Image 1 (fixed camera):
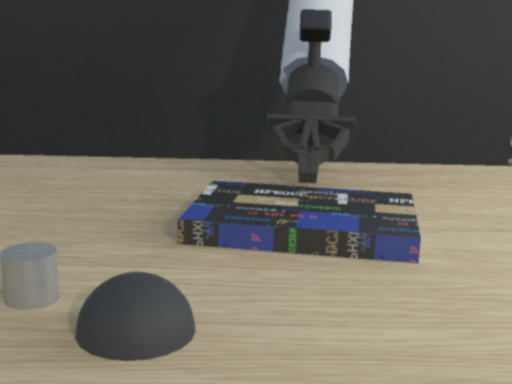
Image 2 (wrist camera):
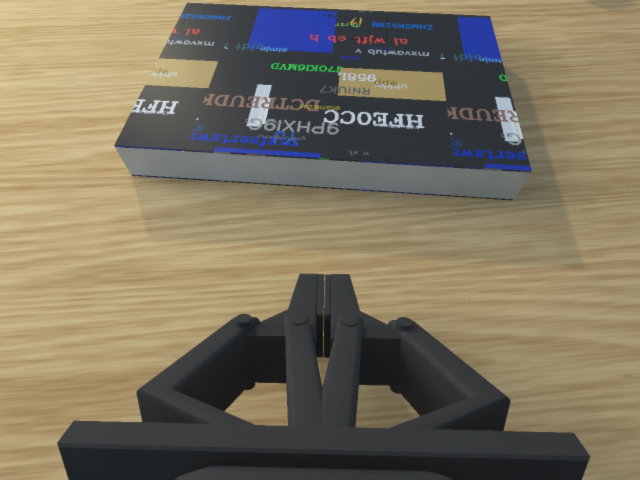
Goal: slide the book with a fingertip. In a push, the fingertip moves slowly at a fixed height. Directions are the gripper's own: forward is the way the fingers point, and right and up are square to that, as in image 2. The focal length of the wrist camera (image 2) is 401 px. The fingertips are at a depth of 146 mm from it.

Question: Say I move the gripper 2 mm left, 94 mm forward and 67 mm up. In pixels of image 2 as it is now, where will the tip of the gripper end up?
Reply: (324, 92)

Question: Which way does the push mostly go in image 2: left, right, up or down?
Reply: up

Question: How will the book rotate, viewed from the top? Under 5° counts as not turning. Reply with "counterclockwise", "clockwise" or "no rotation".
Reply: no rotation
